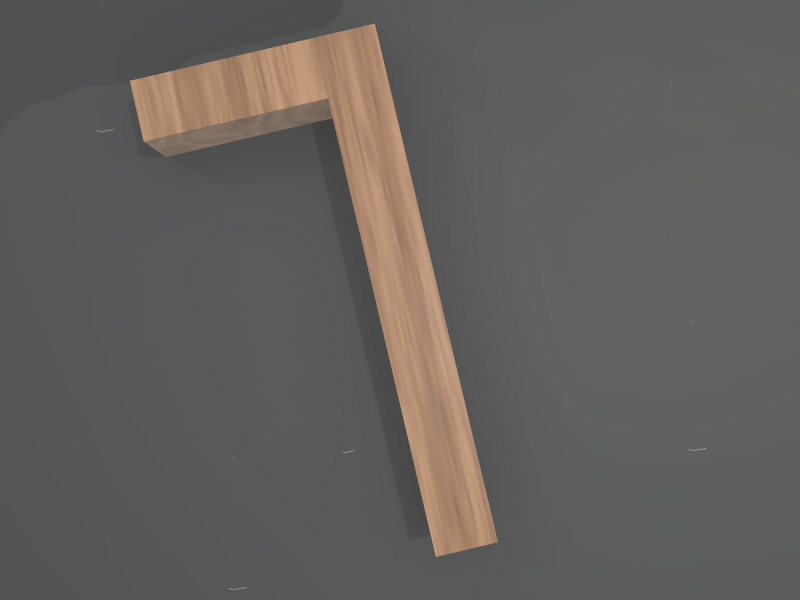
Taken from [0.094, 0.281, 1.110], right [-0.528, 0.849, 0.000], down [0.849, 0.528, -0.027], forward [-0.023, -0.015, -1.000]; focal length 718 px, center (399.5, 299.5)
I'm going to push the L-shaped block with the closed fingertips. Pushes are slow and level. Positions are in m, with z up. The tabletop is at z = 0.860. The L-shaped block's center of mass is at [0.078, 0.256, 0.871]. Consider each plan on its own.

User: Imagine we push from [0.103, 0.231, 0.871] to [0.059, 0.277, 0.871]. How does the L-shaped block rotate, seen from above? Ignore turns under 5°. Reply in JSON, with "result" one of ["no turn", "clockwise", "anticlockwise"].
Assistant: {"result": "no turn"}

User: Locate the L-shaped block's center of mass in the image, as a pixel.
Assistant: [360, 239]

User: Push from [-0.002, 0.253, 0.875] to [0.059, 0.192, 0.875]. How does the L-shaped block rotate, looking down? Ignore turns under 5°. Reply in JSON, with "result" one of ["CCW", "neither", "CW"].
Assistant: {"result": "CCW"}

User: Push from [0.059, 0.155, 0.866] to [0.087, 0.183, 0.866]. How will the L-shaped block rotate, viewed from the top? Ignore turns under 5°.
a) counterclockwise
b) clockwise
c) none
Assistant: a

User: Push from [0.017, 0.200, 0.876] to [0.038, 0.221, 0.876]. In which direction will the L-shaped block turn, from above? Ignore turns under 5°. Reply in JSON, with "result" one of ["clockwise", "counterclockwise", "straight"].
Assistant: {"result": "straight"}

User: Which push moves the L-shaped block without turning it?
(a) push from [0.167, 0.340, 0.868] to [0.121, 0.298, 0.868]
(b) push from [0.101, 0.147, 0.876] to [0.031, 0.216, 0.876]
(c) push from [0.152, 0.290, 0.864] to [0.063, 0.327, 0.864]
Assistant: (a)

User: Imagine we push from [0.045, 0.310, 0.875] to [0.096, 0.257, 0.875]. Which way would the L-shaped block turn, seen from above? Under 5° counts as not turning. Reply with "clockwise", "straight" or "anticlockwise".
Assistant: clockwise

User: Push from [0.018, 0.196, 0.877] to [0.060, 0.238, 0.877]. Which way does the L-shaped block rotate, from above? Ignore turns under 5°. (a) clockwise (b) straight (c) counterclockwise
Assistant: b

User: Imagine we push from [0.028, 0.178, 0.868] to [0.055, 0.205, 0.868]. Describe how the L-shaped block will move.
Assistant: It slides along with almost no turn.

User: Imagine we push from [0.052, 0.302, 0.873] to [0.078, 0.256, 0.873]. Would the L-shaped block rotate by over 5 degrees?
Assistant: No
